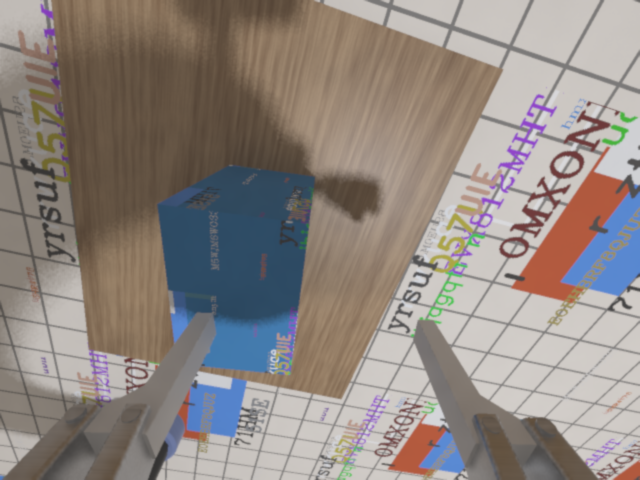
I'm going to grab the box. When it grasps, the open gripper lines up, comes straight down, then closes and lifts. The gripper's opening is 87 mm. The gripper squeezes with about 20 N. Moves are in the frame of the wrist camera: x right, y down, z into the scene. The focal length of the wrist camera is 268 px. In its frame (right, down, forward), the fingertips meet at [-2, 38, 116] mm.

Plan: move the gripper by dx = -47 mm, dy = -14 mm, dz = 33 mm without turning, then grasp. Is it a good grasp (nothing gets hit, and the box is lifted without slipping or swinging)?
Yes.
